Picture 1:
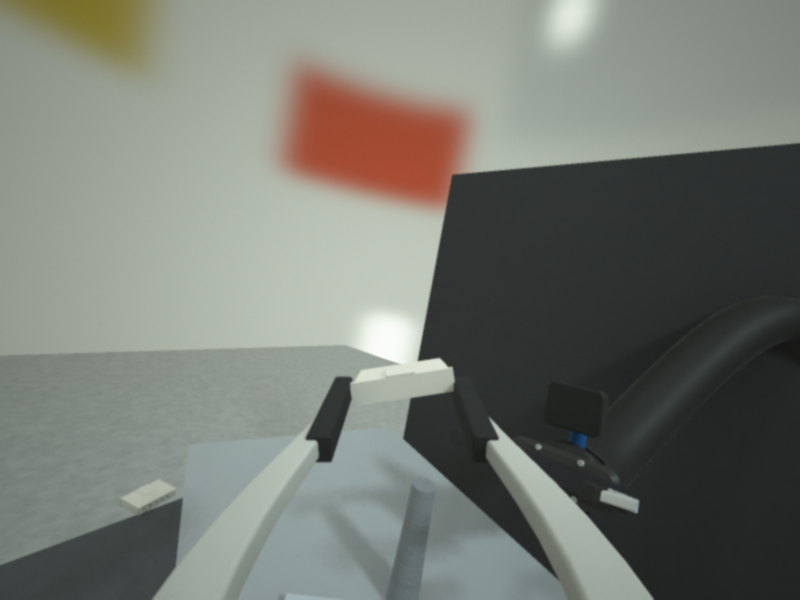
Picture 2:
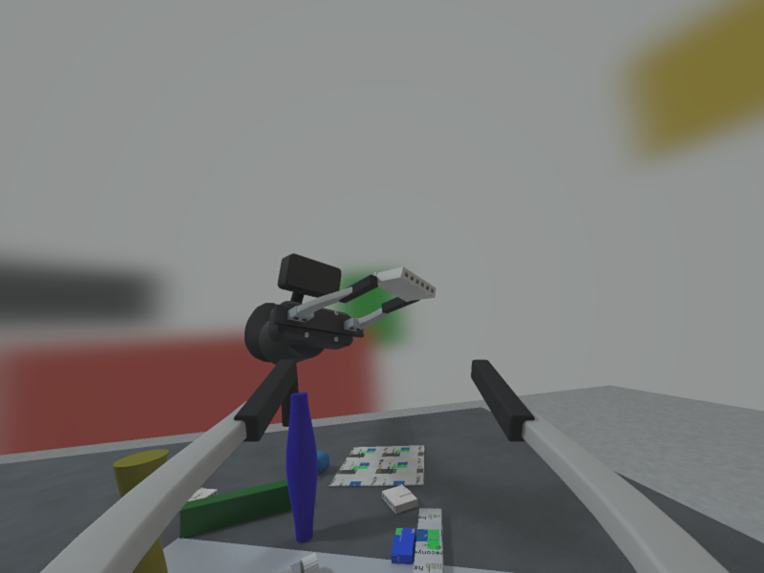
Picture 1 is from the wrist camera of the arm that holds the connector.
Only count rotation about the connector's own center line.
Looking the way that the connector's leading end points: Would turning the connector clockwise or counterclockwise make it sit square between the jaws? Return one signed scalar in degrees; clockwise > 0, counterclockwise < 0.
9
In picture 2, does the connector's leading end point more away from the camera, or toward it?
toward
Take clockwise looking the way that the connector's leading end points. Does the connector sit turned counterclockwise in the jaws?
yes
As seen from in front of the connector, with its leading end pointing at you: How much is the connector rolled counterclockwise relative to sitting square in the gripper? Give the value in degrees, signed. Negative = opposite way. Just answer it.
-9
